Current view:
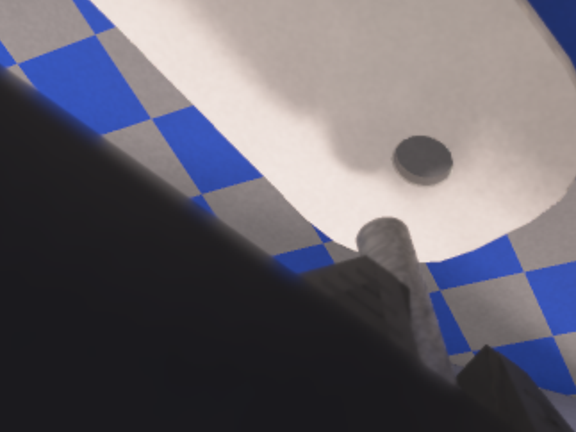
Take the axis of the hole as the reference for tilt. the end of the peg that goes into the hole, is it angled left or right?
left
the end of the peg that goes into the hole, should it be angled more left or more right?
right
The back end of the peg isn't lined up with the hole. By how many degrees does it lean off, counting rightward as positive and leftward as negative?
+22°
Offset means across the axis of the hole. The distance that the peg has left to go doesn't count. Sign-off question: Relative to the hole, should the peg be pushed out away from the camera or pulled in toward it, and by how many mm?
In toward the camera, 4.1 mm
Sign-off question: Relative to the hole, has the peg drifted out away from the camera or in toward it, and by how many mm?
Out away from the camera, 4.1 mm
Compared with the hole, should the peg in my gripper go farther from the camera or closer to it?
It should go closer to the camera.
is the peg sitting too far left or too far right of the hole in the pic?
too far left
